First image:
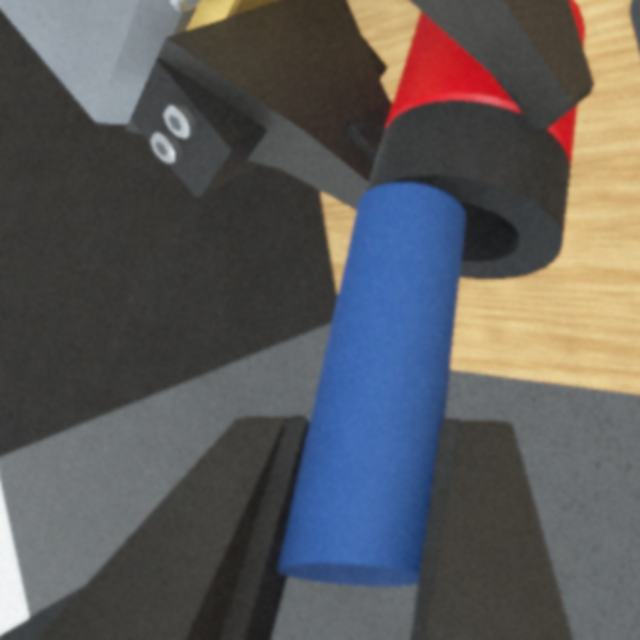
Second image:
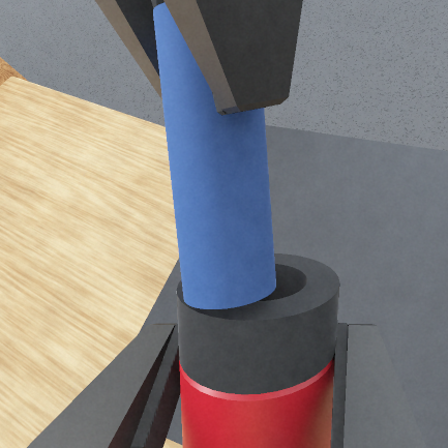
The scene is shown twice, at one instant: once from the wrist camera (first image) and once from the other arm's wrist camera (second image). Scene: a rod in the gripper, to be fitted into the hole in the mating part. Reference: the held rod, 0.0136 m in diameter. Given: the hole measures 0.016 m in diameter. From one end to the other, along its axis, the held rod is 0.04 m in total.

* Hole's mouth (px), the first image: [461, 233]
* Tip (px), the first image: [412, 214]
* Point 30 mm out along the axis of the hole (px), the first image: [415, 465]
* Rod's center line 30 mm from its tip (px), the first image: [372, 462]
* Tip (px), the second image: [231, 289]
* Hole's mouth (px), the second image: [261, 280]
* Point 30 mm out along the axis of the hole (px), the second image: [262, 106]
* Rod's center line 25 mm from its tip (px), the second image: [217, 125]
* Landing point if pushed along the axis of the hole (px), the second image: [231, 302]
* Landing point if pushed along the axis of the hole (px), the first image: [415, 201]
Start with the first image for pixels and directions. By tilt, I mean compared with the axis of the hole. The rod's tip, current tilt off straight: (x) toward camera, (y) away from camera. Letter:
y
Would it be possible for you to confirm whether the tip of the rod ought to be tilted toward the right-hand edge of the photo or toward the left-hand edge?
It ought to be tilted toward the right-hand edge.
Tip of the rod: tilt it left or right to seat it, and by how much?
Right by 4°
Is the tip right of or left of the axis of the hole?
Left
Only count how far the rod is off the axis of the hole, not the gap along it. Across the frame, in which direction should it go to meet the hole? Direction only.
right
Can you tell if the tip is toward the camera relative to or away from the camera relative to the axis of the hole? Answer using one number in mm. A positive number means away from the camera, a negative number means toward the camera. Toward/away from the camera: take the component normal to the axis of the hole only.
-5.8
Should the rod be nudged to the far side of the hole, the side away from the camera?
Yes
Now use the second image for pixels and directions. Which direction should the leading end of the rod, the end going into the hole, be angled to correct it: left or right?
left
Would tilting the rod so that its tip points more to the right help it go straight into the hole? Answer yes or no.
no
